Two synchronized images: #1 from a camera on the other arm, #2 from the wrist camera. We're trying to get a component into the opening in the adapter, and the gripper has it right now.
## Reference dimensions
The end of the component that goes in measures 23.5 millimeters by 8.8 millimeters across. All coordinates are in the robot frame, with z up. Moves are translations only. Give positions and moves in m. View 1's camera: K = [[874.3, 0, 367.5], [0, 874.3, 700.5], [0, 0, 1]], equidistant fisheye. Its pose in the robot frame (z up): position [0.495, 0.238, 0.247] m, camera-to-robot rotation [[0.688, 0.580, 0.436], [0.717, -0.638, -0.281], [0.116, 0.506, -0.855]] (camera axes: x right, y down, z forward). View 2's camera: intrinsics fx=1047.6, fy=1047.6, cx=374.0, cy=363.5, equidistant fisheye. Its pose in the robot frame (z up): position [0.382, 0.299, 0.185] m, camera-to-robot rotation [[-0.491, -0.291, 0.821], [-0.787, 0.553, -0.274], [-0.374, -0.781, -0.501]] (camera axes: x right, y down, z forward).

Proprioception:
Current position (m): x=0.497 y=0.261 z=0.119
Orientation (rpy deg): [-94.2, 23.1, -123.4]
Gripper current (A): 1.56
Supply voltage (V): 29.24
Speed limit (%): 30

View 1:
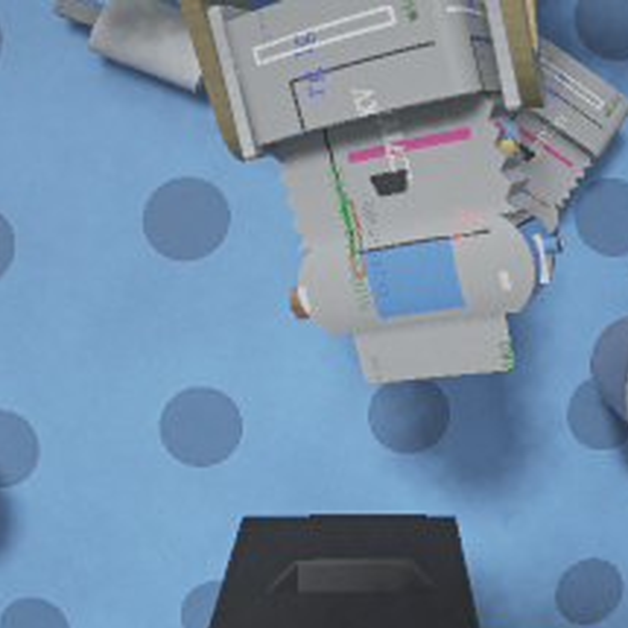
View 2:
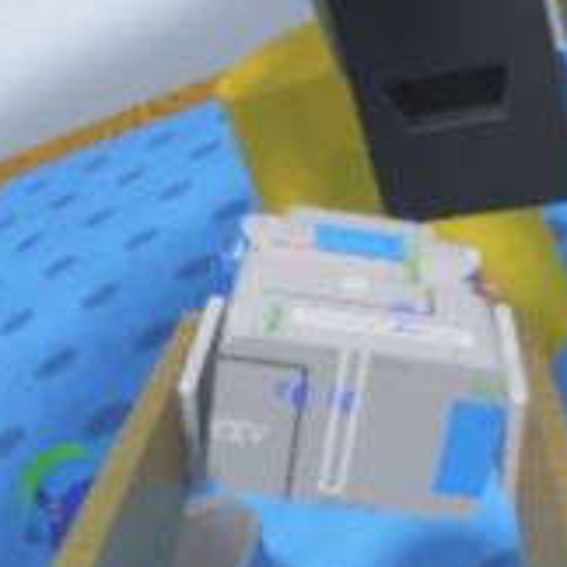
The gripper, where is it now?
x=0.497 y=0.261 z=0.119

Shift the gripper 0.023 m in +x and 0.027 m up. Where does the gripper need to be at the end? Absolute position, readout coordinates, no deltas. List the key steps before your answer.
Now at x=0.497 y=0.261 z=0.119
Move by x=0.023 y=0.000 z=0.027
x: 0.497 + 0.023 = 0.520
y: 0.261 + 0.000 = 0.261
z: 0.119 + 0.027 = 0.146
Final answer: x=0.520 y=0.261 z=0.146

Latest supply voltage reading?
29.24 V
